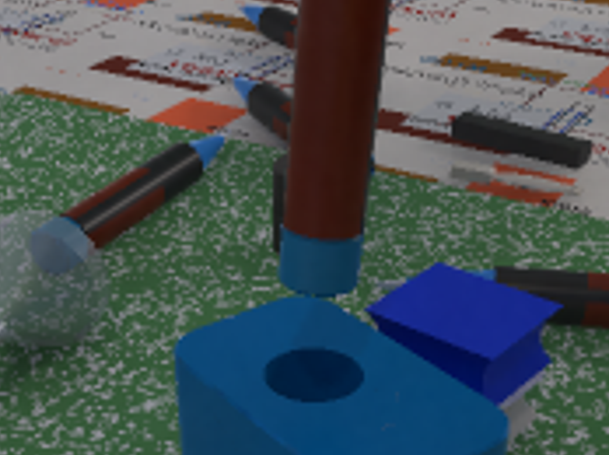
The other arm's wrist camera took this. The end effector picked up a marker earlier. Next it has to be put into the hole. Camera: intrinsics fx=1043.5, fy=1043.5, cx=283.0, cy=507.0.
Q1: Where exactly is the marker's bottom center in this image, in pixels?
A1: (317, 283)

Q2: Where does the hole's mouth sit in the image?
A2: (313, 374)

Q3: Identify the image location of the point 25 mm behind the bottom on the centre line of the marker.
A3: (328, 171)

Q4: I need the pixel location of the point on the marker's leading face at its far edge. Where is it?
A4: (317, 270)

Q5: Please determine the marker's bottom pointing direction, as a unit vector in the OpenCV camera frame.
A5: [-0.07, 0.83, 0.55]

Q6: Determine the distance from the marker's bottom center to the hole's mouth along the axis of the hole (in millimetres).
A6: 24.9 mm

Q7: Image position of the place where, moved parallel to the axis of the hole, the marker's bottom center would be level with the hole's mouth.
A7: (315, 377)

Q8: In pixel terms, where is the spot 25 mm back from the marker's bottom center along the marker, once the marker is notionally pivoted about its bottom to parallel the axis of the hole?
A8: (320, 175)

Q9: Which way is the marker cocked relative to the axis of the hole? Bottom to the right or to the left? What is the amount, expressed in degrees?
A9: Left, 4°

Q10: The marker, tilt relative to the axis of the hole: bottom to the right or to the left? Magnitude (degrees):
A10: Left, 4°

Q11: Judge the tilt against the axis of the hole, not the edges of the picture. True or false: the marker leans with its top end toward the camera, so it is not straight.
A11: False

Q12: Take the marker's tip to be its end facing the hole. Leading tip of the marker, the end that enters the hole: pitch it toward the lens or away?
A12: Away
